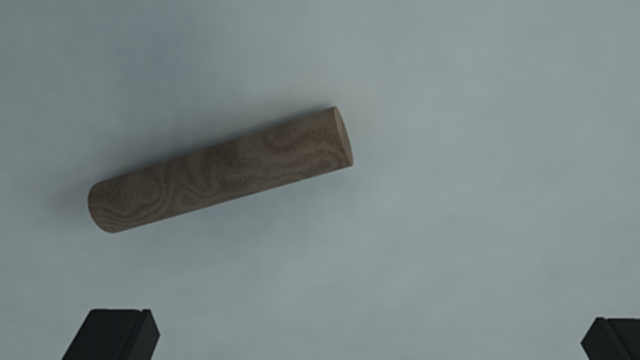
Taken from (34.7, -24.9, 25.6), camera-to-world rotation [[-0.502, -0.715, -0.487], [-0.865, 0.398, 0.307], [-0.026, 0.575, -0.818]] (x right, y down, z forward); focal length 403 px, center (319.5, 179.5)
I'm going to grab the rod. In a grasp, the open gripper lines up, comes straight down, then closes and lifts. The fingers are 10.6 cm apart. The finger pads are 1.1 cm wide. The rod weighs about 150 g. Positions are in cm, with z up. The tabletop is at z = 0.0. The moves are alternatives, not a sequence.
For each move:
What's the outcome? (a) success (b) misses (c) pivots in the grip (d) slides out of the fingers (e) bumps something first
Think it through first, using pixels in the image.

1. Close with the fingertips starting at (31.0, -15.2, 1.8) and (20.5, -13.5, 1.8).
Open fingertips: (221, 61) and (292, 193)
Their height above the table: 1.8 cm
Way in: clear.
The fingers overlap it by 2.3 cm from their tips.
Width at the pads: 4.0 cm
Once gripped, the pads press on it head-on.
Weight: about 150 g
Center of mass: (218, 174), 4.2 cm horizontally from the middle of where it's gripped
The pads can hold that.
Answer: a

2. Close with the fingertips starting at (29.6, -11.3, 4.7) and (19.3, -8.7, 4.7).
Open fingertips: (173, 130) and (241, 254)
Their height above the table: 4.7 cm
Way in: clear.
Between the pads: nothing. They close 0.6 cm short of it.
Answer: b

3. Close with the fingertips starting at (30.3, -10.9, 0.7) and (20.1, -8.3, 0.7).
Open fingertips: (180, 95) and (241, 214)
Their height above the table: 0.7 cm
Way in: clear.
The fingers overlap it by 3.4 cm from their tips.
Width at the pads: 4.0 cm
Once gripped, the pads press on it head-on.
Weight: about 150 g
Center of mass: (218, 174), 0.6 cm horizontally from the middle of where it's gripped
The pads can hold that.
Answer: a

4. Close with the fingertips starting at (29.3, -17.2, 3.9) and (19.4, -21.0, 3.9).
Open fingertips: (259, 81) and (394, 180)
Their height above the table: 3.9 cm
Way in: clear.
The fingers overlap it by 0.2 cm from their tips.
They meet a corner or a slope.
That's too steep for friction to hold.
Answer: d

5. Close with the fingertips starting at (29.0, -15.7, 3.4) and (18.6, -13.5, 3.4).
Open fingertips: (242, 95) and (303, 225)
Their height above the table: 3.4 cm
Way in: clear.
The fingers overlap it by 0.7 cm from their tips.
They meet a corner or a slope.
That's too steep for friction to hold.
Answer: d

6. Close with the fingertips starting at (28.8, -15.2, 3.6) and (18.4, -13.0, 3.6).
Open fingertips: (237, 103) and (299, 231)
Their height above the table: 3.6 cm
Way in: clear.
The fingers overlap it by 0.5 cm from their tips.
They meet a corner or a slope.
That's too steep for friction to hold.
Answer: d
